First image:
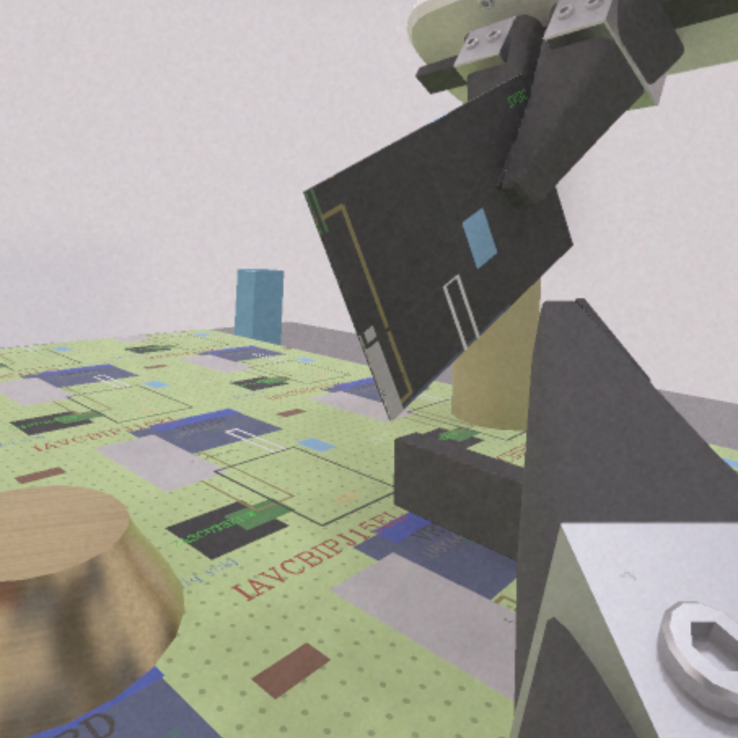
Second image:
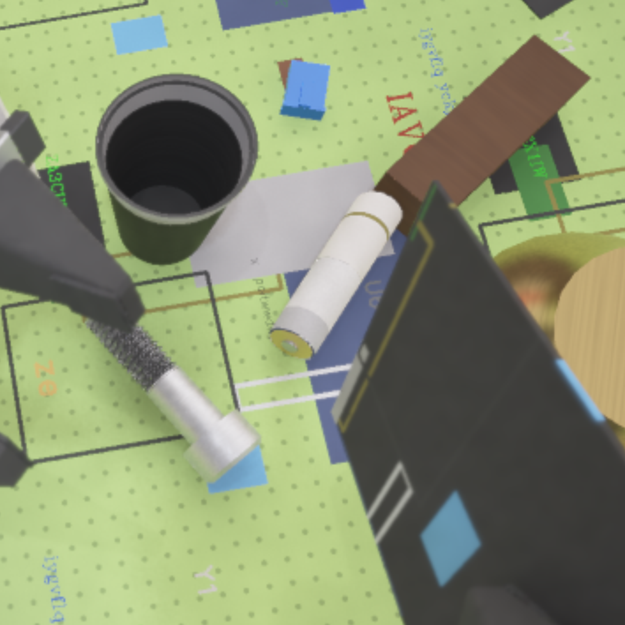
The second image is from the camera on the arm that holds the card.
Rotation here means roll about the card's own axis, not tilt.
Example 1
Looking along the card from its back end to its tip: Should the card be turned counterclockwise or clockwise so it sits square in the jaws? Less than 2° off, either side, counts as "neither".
neither
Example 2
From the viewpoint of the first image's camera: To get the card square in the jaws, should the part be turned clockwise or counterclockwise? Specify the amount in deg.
Counterclockwise, 1°
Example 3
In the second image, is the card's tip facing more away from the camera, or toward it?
Away
